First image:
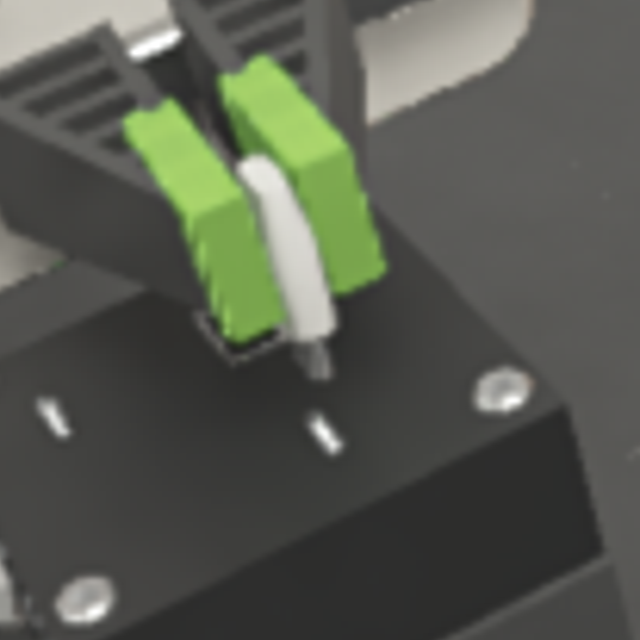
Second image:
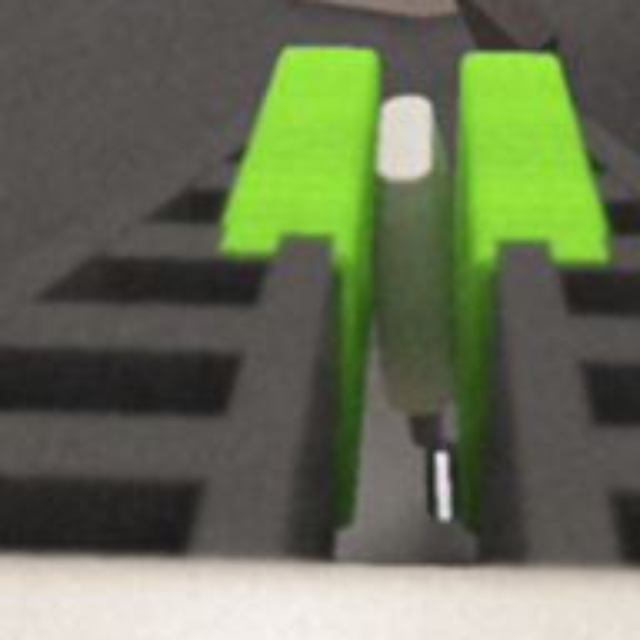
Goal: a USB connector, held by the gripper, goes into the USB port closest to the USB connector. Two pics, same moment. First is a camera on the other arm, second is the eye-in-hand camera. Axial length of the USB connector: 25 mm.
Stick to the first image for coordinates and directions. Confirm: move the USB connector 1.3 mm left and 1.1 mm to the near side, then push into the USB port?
Not yet. Tilt the USB connector's back end 3 degrees left and 6 degrees to the near side, pivoting on its tip. Roll it 2 degrees counterclockwise, as seen from its back end. Then make that move, and push it straight in.
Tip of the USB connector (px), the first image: (313, 365)
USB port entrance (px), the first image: (324, 429)
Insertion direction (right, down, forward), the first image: [0.22, 0.77, 0.60]
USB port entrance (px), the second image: (443, 477)
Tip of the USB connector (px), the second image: (426, 405)
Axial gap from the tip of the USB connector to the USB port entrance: 8.7 mm
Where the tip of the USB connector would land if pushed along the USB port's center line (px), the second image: (425, 485)
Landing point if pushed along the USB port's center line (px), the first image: (332, 421)
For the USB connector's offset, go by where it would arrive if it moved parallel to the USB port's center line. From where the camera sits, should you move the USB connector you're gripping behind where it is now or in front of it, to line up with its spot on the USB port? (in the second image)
Behind
